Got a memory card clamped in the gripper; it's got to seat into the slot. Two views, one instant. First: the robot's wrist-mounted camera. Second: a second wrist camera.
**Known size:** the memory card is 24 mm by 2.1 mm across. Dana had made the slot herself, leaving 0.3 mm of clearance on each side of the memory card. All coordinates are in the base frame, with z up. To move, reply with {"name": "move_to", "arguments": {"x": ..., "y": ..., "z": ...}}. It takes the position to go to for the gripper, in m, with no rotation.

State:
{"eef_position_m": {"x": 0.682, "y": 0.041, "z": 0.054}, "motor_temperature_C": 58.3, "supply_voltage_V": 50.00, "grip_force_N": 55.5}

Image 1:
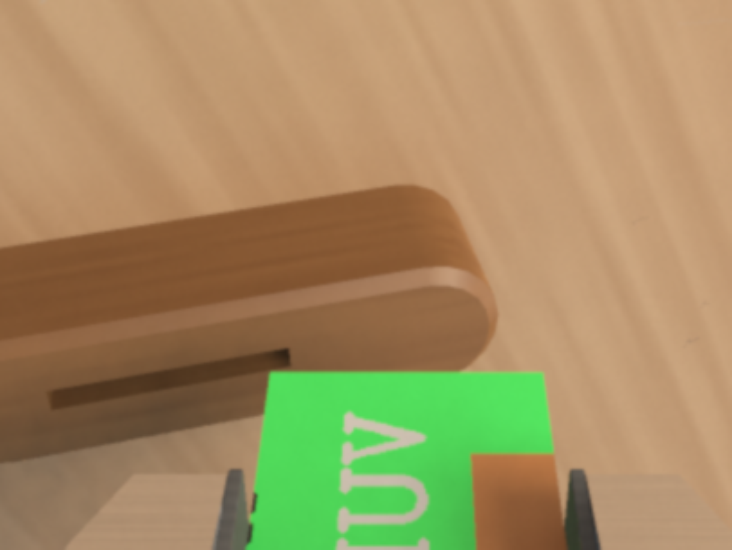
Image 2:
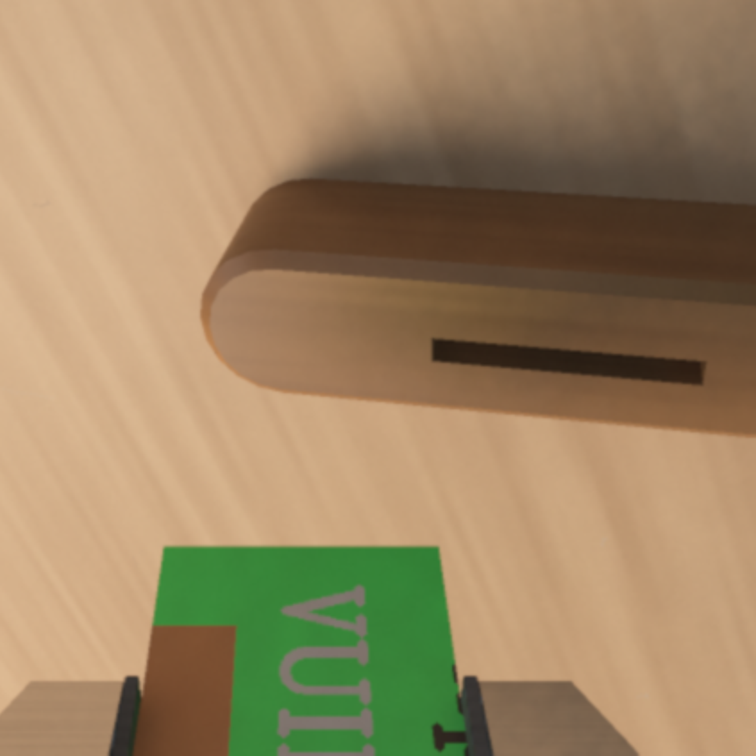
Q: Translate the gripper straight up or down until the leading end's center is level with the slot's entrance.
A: {"name": "move_to", "arguments": {"x": 0.682, "y": 0.041, "z": 0.036}}
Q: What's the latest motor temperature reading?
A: 58.3 C
